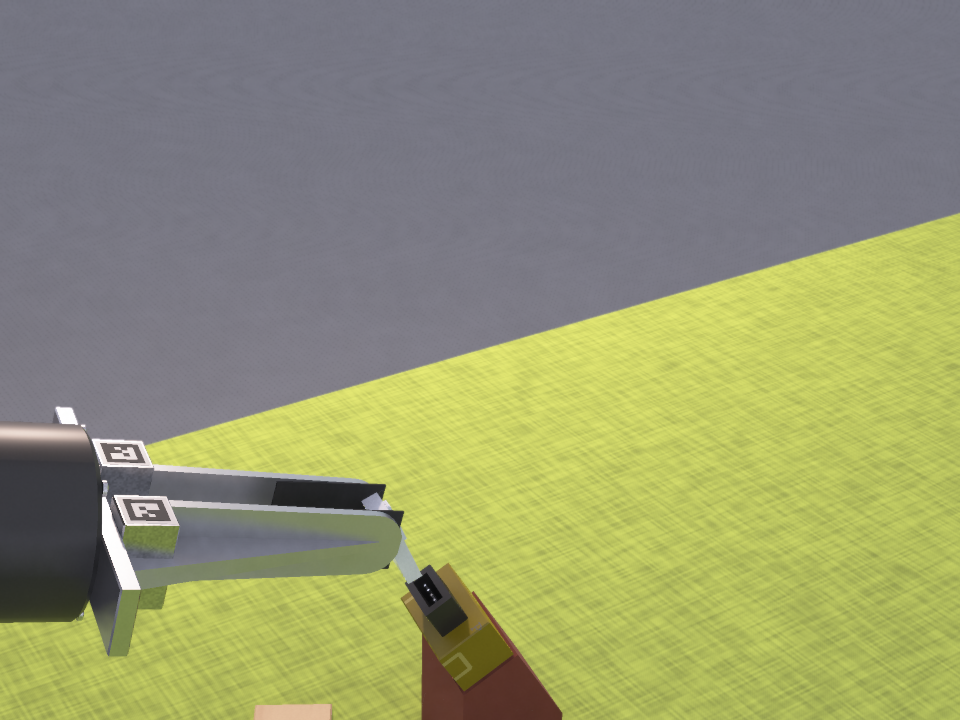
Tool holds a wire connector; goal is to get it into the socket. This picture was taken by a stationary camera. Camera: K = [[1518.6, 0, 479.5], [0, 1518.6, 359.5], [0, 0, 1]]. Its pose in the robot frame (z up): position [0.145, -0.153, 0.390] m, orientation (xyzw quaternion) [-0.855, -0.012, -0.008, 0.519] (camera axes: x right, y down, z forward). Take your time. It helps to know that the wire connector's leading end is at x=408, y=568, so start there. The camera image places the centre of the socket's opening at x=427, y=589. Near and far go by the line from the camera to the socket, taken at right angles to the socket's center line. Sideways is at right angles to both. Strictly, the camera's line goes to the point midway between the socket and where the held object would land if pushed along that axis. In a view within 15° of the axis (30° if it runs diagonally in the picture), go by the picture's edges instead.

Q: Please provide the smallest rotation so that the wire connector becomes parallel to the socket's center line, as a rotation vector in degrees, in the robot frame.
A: [5, -7, 1]
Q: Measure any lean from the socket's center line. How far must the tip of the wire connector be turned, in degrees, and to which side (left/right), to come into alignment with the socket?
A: 9 degrees, right
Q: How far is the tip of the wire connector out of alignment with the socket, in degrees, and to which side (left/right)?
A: 9 degrees, left
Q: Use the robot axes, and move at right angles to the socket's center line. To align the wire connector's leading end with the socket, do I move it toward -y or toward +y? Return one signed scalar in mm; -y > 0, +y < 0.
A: 2.4
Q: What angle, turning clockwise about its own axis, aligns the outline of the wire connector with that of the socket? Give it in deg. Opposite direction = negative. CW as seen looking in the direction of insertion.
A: 0
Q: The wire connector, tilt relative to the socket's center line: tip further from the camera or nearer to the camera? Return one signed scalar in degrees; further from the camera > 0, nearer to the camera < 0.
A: -1
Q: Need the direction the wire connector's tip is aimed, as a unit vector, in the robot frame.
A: [0.36, 0.13, -0.92]
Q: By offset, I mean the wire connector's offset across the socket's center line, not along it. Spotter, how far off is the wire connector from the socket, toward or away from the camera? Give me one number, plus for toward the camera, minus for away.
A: -3.1 mm
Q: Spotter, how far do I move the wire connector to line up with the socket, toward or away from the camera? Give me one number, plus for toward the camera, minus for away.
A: +3.1 mm
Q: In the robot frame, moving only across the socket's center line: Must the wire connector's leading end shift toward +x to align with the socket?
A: Yes
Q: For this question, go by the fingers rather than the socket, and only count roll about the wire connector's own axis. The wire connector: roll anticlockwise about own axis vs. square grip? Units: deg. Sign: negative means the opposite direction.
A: 0
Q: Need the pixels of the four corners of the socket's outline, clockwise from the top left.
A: x=412, y=582, x=426, y=572, x=442, y=597, x=429, y=607
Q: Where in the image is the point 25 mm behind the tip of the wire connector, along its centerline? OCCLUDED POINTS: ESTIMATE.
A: x=380, y=516
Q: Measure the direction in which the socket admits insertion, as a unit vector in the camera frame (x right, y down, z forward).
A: [0.45, 0.68, 0.58]
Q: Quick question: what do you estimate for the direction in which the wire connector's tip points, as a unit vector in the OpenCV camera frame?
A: [0.34, 0.77, 0.54]
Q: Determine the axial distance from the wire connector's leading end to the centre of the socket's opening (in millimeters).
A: 10.3 mm
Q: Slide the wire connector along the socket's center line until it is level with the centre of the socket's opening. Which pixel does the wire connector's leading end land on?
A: x=422, y=586
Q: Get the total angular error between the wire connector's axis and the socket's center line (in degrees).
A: 9 degrees
